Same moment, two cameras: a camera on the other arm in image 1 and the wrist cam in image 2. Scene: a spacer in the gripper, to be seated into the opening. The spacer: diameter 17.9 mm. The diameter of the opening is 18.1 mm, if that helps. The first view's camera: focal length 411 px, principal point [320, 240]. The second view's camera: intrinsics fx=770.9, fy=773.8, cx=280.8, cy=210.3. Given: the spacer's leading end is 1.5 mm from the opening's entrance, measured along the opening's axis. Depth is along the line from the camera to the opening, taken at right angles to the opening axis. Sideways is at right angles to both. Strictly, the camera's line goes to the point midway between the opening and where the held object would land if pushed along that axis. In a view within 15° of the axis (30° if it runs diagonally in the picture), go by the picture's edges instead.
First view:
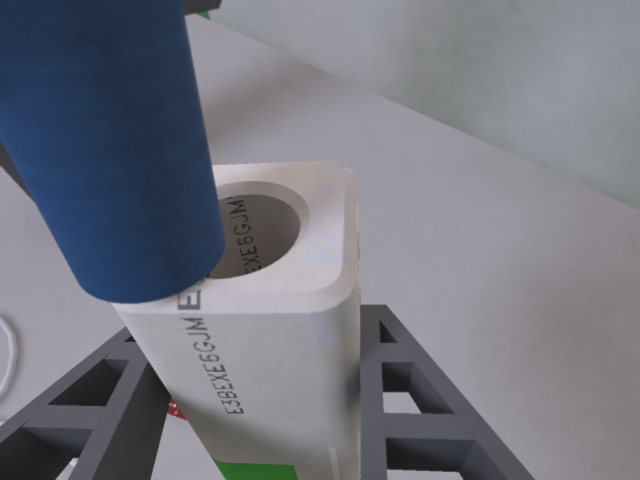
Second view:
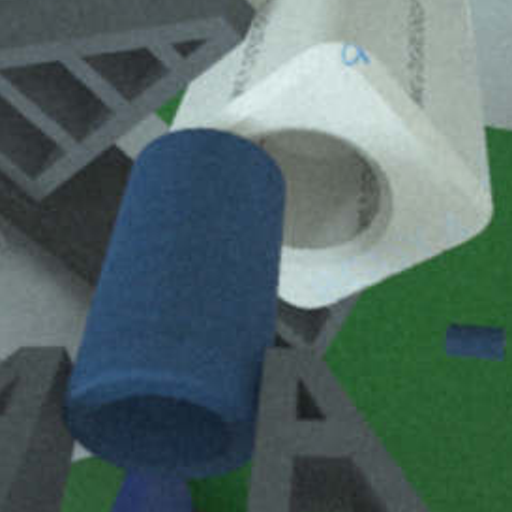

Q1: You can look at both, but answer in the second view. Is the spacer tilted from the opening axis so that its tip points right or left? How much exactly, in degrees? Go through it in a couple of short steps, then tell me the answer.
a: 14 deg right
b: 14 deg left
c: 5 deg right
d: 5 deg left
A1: Tip at [208, 188]
30 mm back along its center line: [165, 425]
If it were straight, that would be at [136, 410]
The difference has a component of 30.4 px right
At about 11.63 px/mm, that's 30.4 / 11.63 = 2.6 mm
Its back end leans asin(2.6 / 30) = 5° that way, so its tip points left
So: d
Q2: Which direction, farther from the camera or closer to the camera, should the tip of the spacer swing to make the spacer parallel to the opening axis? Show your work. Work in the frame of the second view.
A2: Tip at [208, 188]
30 mm back along its center line: [165, 425]
If it were straight, that would be at [136, 410]
The difference has a component of 9.3 px farther from the camera
At about 6.4 px/mm, that's 9.3 / 6.4 = 1.5 mm
Its back end leans asin(1.5 / 30) = 3° that way, so its tip points closer to the camera
So: farther
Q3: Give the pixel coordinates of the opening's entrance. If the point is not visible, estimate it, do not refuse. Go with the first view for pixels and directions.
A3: [233, 223]
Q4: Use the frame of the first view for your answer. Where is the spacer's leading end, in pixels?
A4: [152, 249]
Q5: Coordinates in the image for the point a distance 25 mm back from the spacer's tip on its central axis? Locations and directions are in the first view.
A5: [78, 31]
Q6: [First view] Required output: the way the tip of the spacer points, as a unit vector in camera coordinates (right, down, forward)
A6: [-0.01, 0.76, 0.65]
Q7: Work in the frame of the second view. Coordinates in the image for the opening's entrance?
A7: [302, 202]
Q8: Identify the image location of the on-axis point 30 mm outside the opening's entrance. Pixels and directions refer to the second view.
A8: [262, 423]
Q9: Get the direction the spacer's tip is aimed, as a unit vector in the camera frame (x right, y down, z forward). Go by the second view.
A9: [0.06, -0.70, 0.71]
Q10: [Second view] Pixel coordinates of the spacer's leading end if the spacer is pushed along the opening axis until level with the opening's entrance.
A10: [211, 180]
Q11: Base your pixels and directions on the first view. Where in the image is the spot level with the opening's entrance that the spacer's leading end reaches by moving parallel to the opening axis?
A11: [157, 258]
